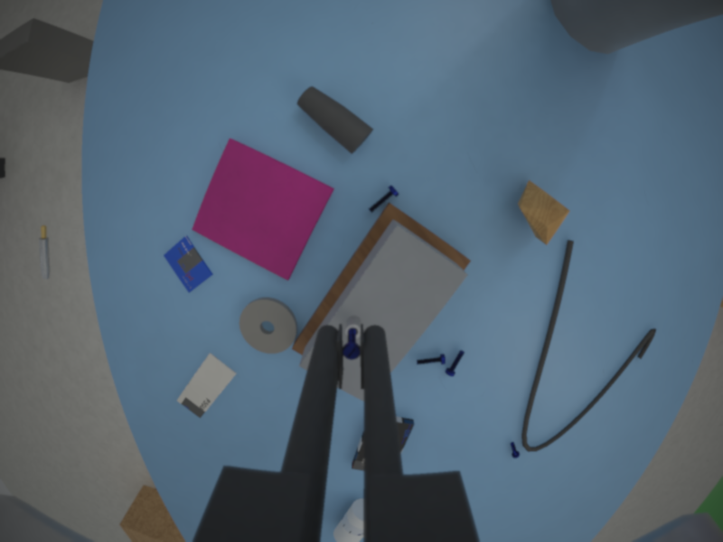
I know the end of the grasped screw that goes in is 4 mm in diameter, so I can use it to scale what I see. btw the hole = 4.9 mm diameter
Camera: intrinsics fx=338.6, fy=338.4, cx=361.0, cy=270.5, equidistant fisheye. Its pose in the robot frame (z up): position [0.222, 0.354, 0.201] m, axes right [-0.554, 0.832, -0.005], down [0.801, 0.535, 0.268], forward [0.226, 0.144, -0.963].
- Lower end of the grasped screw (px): (351, 331)
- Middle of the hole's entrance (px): (353, 331)
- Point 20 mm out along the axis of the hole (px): (352, 350)
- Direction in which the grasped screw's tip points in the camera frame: [-0.02, -0.30, 0.95]
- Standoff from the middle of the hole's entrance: 0.0134 m
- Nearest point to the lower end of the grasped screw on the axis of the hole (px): (352, 344)
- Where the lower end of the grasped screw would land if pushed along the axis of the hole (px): (352, 319)
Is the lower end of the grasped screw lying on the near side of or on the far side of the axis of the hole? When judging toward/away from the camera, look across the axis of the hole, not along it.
Near side
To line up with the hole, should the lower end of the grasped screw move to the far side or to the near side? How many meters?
0.0068 m to the far side
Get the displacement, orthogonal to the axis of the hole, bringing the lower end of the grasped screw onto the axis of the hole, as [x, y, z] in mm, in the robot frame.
[5.6, 4.0, 0.0]
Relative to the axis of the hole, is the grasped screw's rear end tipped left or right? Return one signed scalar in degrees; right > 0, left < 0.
+2
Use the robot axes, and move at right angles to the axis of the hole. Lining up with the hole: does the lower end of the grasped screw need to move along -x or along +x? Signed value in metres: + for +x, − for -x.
+0.0056
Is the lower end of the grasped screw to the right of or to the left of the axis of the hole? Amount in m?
0.0007 m left
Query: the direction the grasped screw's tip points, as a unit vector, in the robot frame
[-0.01, -0.04, -1.00]
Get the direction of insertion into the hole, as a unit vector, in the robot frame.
[0.00, 0.00, -1.00]
